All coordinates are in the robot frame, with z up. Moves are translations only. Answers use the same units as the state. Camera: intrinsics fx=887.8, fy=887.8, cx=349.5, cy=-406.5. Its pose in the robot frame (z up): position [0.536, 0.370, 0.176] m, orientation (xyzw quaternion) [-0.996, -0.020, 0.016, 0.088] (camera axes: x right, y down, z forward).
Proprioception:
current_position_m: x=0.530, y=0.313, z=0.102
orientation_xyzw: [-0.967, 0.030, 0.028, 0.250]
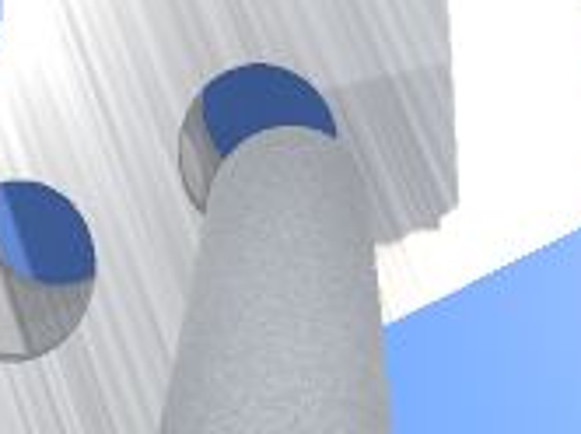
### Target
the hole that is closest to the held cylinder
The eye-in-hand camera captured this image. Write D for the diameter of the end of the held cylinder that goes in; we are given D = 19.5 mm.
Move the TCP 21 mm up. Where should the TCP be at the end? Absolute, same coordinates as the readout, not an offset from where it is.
x=0.530, y=0.313, z=0.123
